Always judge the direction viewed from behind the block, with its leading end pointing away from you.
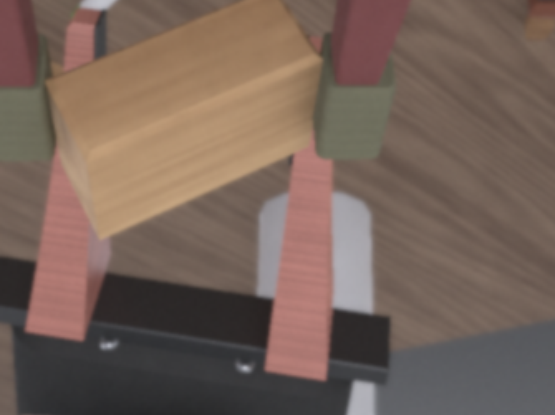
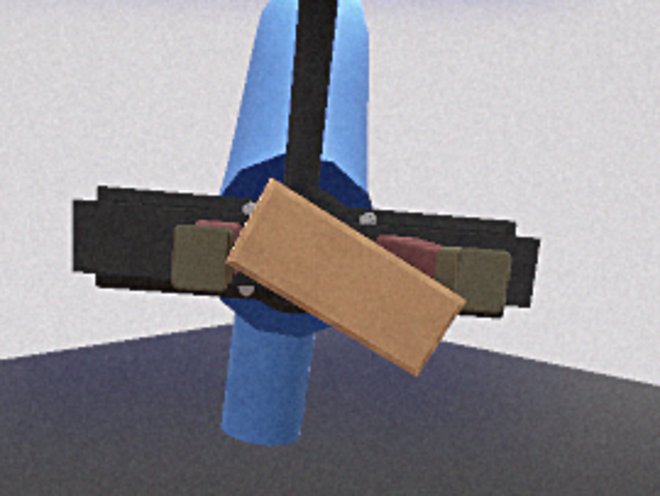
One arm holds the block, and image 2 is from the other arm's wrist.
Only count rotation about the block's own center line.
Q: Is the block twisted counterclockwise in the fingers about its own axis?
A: Yes
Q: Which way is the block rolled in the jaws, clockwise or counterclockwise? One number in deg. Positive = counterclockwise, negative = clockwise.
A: 26
